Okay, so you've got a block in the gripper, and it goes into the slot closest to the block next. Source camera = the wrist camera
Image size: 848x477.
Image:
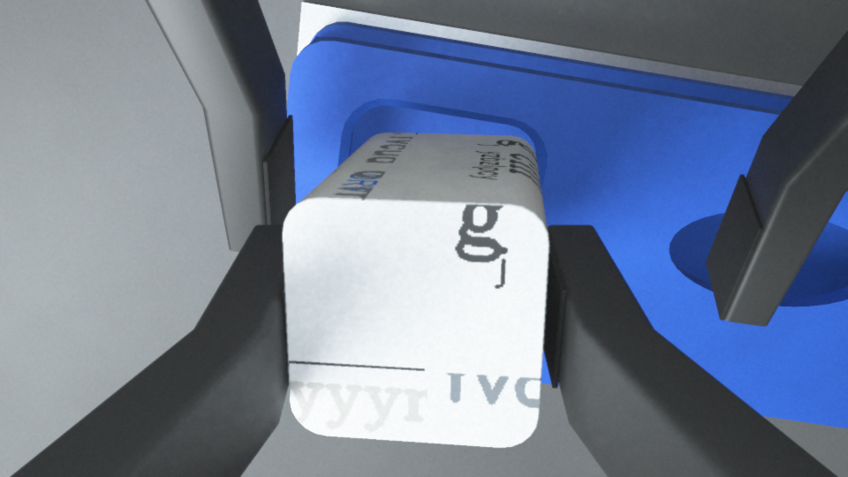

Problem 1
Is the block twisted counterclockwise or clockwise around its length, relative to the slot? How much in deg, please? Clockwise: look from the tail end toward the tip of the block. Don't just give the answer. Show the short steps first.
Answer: Across its tip, its midline runs from (361, 216) to (533, 223)
Matched to the slot, that would run from (362, 203) to (531, 236)
So it's rolled about 9° counterclockwise
So: 9° counterclockwise
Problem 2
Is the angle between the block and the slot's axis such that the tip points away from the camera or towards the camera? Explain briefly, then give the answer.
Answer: If it were straight, the block would be seen about 23° from end-on
It's seen about 16° from end-on
Its tail end leans 23 - 16 = 7° towards the camera, so its tip points away from the camera
So: Away
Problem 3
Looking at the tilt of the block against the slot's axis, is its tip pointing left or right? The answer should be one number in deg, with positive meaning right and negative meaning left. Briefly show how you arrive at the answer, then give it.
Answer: Tip at (446, 219)
50 mm back along its center line: (418, 310)
If it were straight, that would be at (447, 354)
The difference has a component of 29.7 px left
At about 6.94 px/mm, that's 29.7 / 6.94 = 4.3 mm
Its tail end leans asin(4.3 / 50) = 5° that way, so its tip points right
So: +5
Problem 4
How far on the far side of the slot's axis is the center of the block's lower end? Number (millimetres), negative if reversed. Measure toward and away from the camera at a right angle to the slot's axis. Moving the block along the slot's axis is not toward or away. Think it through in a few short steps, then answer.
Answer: Tip at (446, 219), slot at (434, 206)
Gap along the axis ≈ 11.1 mm
Pushed straight in, it lands at (446, 199)
Its miss has a component of 6.6 px towards the camera
Scale that way ≈ 4.27 px/mm
Offset = 6.6 / 4.27 = 1.5 mm
So: -1.5
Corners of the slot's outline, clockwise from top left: (355, 102), (545, 133), (506, 299), (333, 272)
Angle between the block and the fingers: 12°
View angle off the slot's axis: 22°
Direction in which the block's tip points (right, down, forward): [0.11, -0.28, 0.95]
